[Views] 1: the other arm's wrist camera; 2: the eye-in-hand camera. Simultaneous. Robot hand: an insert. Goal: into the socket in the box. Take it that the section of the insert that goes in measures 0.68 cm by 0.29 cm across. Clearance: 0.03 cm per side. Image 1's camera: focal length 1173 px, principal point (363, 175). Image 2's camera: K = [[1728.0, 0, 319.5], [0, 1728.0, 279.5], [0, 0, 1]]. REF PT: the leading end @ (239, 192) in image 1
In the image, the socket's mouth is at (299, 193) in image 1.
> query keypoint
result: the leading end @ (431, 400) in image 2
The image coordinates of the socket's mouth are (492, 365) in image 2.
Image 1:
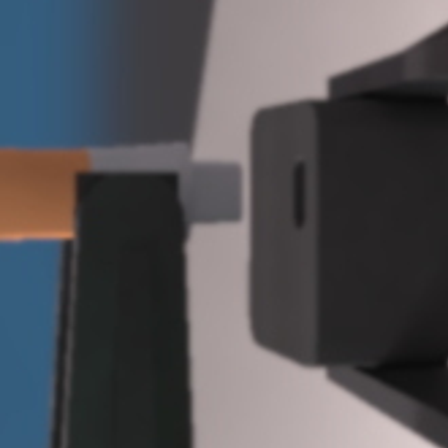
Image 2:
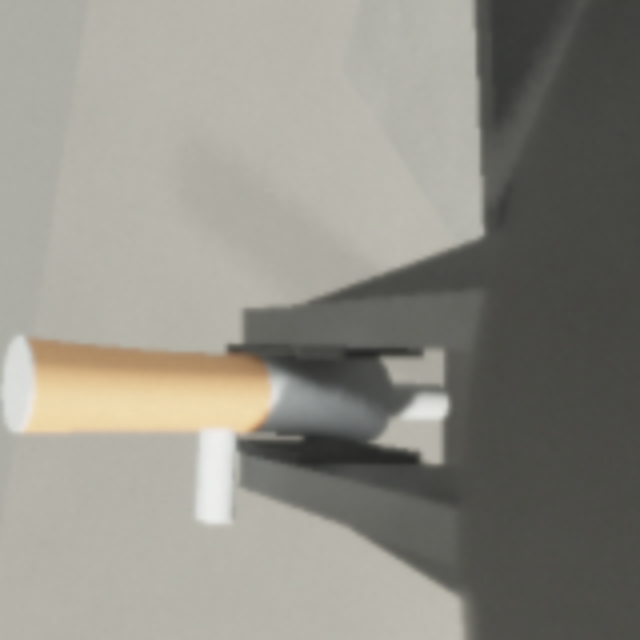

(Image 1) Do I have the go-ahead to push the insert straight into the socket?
Not yet. Shift the insert 3 mm towards the camera. Then slide it straight in.
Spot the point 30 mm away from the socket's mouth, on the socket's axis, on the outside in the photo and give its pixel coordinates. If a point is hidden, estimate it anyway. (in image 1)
(10, 193)
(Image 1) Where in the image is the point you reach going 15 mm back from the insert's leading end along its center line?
(100, 193)
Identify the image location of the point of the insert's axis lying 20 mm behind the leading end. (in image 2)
(210, 392)
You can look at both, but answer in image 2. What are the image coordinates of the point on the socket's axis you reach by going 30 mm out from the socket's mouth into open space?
(162, 356)
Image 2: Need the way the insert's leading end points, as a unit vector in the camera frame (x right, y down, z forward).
[0.93, 0.06, 0.37]
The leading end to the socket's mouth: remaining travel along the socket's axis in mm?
6 mm
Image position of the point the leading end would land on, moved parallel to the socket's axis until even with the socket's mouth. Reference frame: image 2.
(491, 402)
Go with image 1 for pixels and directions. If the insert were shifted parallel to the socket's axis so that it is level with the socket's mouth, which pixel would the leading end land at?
(290, 192)
